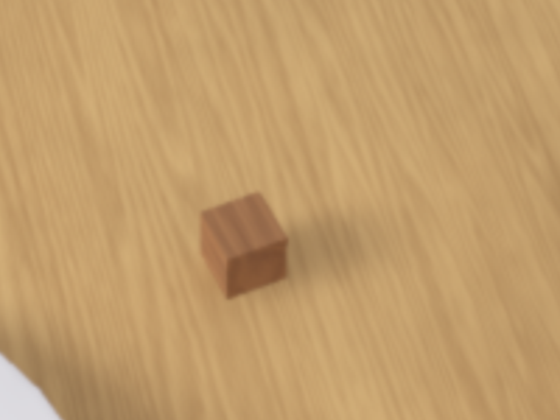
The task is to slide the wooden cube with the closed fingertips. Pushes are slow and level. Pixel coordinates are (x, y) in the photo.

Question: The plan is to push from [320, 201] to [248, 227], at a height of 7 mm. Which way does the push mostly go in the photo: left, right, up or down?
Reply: left

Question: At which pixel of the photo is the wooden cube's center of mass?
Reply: [243, 245]

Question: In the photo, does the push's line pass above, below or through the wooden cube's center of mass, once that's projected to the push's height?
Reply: Above it

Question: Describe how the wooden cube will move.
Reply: It slides, and turns counterclockwise by about 35° (seen from above).
